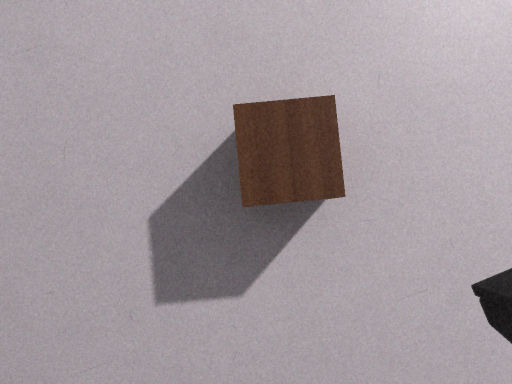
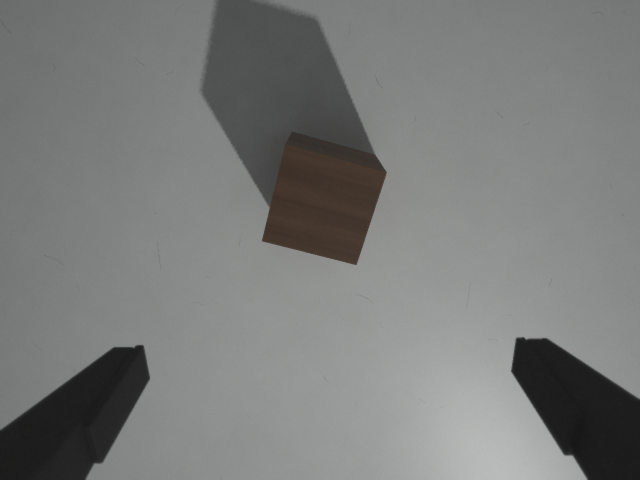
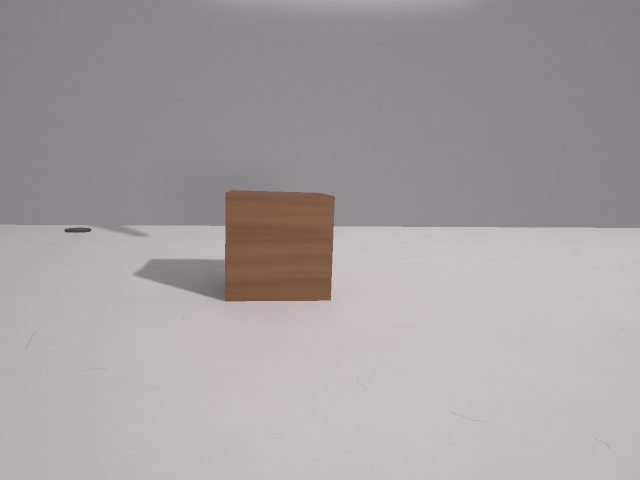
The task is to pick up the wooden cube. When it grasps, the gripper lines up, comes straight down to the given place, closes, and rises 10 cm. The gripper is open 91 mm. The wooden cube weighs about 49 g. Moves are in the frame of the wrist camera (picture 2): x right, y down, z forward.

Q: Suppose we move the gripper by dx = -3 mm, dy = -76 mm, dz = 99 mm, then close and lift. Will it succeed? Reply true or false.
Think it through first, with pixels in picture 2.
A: Open fingertips: (222, 142) and (415, 137)
Their height above the table: 13 mm
Way in: clear.
The fingers overlap it by 30 mm from their tips.
They meet a corner or a slope.
That's too steep for friction to hold.
Answer: false

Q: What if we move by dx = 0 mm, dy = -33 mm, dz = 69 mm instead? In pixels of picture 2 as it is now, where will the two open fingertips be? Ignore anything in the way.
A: (214, 232) and (439, 227)

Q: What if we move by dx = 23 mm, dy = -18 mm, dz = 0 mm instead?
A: (238, 290) and (604, 282)

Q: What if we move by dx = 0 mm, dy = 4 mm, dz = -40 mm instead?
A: (50, 454) and (623, 444)

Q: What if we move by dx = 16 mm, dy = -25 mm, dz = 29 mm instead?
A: (235, 258) and (524, 251)
